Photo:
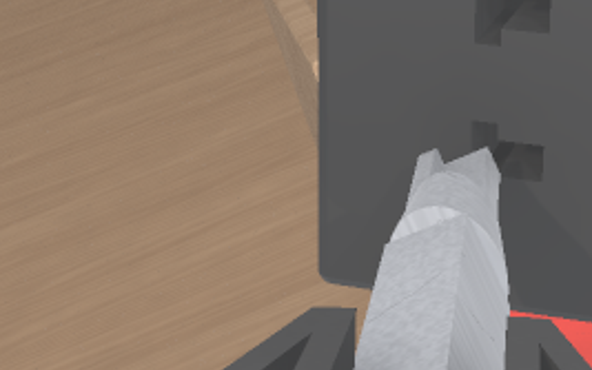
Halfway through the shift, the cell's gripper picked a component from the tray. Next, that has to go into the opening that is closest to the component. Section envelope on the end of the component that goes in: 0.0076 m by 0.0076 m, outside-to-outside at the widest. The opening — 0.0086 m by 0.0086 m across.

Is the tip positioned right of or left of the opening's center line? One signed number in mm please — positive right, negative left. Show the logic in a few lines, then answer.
Tip at (463, 171), opening at (506, 159)
Gap along the axis ≈ 5.0 mm
Pushed straight in, it lands at (474, 155)
Its miss has a component of 32.2 px left
Scale that way ≈ 8.41 px/mm
Offset = 32.2 / 8.41 = 3.8 mm
Answer: -3.8
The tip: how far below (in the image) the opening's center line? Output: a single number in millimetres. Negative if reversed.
-0.2
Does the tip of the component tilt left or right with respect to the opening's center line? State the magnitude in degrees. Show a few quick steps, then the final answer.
Tip at (463, 171)
30 mm back along its center line: (446, 286)
If it were straight, that would be at (377, 298)
The difference has a component of 67.6 px right
At about 10.62 px/mm, that's 67.6 / 10.62 = 6.4 mm
Its back end leans asin(6.4 / 30) = 12° that way, so its tip points left
Answer: 12° left
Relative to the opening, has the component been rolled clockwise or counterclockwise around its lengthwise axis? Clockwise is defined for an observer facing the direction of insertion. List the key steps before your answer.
Across its tip, its midline runs from (432, 183) to (494, 159)
Matched to the opening, that would run from (429, 170) to (496, 173)
So it's rolled about 26° counterclockwise
Answer: counterclockwise
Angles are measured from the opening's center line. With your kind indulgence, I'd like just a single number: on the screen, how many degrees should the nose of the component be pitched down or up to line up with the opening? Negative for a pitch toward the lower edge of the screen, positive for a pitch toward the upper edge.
+3°
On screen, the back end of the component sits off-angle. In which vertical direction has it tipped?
Up
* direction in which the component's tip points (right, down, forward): [0.01, -0.21, 0.98]
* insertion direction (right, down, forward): [0.22, -0.25, 0.94]
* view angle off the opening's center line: 26°
